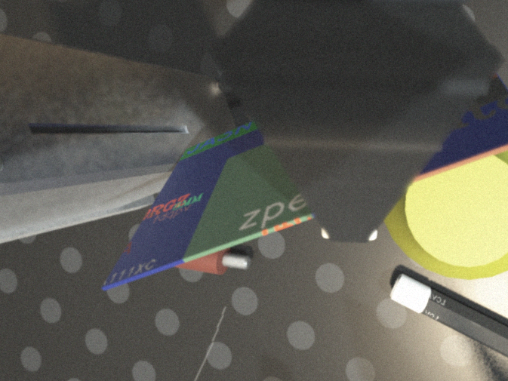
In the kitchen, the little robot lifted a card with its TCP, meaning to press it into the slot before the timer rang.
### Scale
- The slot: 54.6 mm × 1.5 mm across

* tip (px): (152, 206)
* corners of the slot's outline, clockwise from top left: (34, 125), (184, 127), (185, 131), (37, 132)
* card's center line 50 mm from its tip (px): (336, 134)
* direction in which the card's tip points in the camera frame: [-0.91, 0.34, 0.23]
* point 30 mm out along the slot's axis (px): (228, 85)
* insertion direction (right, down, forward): [-0.91, 0.34, 0.23]
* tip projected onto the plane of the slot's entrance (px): (148, 207)
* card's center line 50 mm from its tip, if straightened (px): (337, 136)
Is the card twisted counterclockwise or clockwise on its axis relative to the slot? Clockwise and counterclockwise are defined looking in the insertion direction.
counterclockwise
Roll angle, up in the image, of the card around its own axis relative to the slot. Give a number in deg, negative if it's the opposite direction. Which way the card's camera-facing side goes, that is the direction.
-30
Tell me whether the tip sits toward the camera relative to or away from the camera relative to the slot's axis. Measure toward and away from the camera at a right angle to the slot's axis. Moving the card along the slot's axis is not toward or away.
toward
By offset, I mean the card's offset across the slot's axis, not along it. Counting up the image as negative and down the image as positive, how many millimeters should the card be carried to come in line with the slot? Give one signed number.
-20 mm
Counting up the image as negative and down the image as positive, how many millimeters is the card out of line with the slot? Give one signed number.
+20 mm
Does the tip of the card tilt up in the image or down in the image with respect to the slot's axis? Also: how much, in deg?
down, 1 degree
